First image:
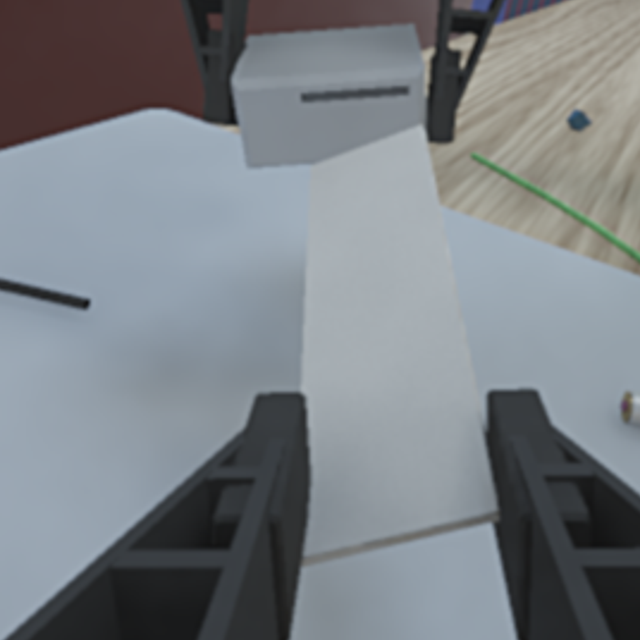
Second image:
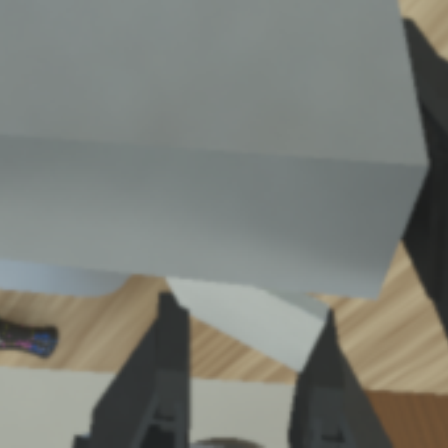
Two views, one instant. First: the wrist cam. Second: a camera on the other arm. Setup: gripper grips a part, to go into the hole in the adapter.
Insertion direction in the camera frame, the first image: [-0.01, -0.51, 0.86]
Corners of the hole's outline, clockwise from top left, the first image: [300, 93], [409, 85], [410, 95], [301, 102]
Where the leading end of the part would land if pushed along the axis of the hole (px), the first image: [364, 107]
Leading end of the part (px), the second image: [229, 264]
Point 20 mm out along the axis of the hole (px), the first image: [356, 129]

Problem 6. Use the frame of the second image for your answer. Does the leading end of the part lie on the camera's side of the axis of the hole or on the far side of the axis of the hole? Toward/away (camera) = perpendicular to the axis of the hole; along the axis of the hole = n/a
Far side

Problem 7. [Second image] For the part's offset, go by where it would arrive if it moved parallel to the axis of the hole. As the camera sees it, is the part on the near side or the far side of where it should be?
the far side
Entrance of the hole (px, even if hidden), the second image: [206, 235]
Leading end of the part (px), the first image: [366, 149]
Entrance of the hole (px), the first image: [355, 94]

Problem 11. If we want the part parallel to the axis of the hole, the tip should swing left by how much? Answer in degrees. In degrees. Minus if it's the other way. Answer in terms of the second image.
-1

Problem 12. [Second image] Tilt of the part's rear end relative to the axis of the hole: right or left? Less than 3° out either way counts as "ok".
ok
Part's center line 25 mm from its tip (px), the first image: [372, 221]
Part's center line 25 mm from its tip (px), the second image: [234, 293]

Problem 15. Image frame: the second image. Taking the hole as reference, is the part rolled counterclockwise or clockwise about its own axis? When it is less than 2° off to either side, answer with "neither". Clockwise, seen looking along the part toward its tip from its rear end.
Counterclockwise

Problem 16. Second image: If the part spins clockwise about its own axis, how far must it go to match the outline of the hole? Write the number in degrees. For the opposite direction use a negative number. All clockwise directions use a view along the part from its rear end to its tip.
19
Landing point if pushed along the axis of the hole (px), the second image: [224, 203]

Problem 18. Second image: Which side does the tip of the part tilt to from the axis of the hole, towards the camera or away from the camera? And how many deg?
7° towards

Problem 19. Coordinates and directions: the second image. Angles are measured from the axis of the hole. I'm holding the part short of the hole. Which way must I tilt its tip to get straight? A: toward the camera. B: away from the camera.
B

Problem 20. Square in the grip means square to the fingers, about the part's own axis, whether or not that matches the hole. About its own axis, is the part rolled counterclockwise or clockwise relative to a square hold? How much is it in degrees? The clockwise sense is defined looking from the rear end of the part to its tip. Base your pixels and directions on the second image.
20° counterclockwise
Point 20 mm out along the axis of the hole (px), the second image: [212, 287]
